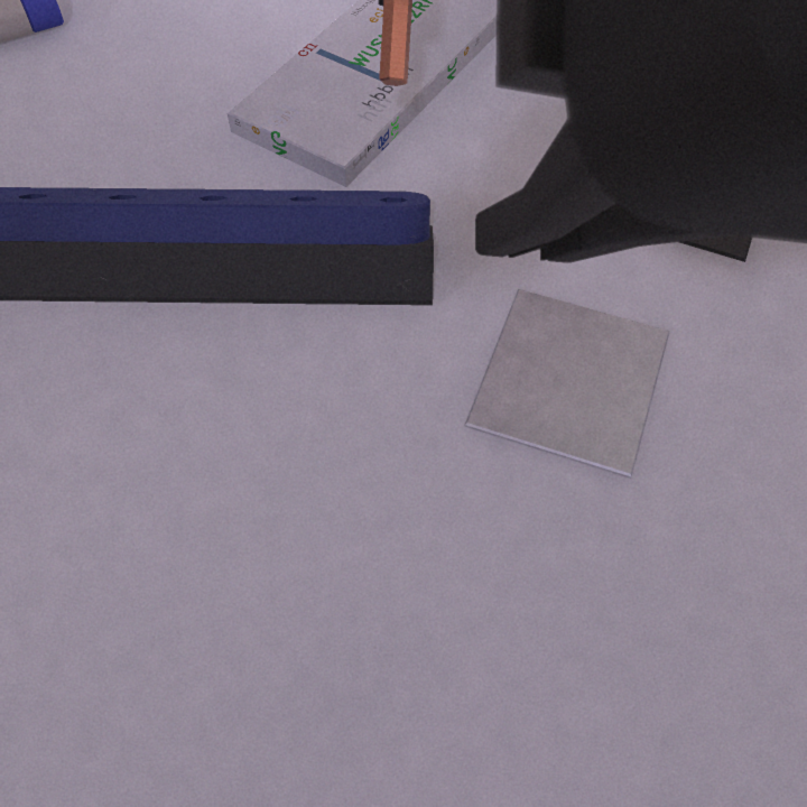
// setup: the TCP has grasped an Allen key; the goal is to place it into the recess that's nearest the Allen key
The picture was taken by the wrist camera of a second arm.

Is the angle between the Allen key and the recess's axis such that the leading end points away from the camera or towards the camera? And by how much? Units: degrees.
18 degrees towards
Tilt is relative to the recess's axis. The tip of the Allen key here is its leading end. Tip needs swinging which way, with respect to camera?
Away from the camera.
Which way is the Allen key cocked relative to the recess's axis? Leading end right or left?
Left
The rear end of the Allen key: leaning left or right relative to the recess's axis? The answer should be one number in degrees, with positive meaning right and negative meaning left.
3
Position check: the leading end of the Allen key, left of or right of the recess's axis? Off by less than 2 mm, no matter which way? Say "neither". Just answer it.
neither
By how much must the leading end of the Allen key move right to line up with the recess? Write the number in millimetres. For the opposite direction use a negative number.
0.3
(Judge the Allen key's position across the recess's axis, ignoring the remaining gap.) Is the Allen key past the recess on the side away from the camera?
No
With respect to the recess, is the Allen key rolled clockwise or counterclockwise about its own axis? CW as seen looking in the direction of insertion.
Counterclockwise
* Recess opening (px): (393, 199)
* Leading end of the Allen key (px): (393, 82)
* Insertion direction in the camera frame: [-0.01, 0.92, 0.40]
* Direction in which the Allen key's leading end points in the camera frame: [-0.06, 0.99, 0.09]
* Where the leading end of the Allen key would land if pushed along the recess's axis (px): (392, 203)
